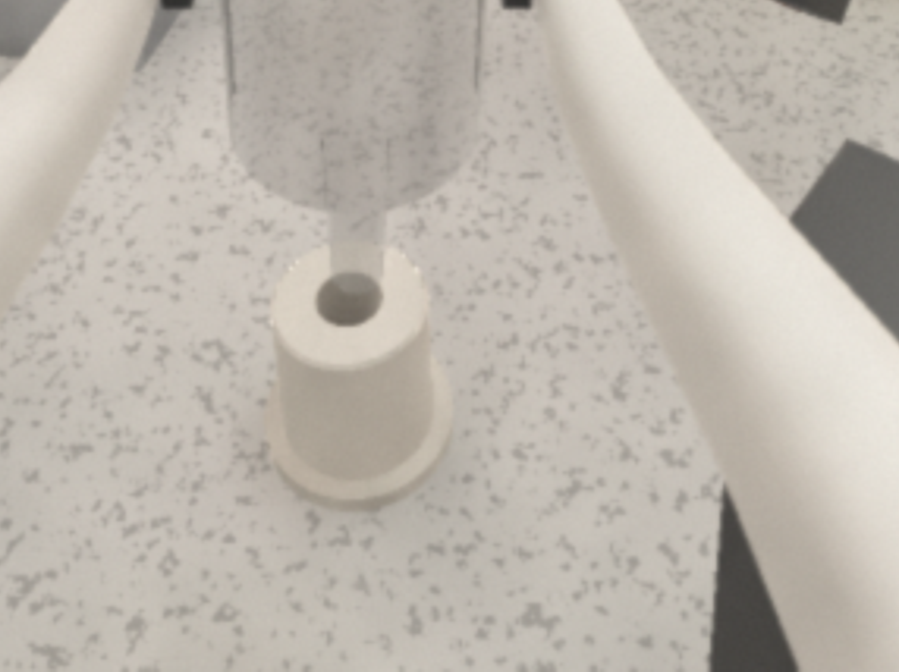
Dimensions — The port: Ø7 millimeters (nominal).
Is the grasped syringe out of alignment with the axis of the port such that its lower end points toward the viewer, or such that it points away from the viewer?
Away

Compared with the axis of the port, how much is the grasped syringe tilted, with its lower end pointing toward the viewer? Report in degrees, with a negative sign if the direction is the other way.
-5

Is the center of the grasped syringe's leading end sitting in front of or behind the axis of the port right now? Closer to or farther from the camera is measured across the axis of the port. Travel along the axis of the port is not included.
In front

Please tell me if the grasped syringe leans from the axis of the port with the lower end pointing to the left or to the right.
Left

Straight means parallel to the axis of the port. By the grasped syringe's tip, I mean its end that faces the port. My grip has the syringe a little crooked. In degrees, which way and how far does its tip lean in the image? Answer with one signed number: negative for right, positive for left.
3°

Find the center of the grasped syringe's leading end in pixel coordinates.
(357, 271)

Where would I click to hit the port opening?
(349, 298)

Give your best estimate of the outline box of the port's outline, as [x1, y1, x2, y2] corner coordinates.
[315, 271, 382, 327]

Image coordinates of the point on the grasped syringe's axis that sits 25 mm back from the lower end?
(354, 38)

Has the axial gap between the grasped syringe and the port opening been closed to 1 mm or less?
No

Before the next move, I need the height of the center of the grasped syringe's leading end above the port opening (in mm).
21.9 mm

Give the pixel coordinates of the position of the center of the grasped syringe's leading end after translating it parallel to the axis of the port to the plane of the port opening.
(372, 454)
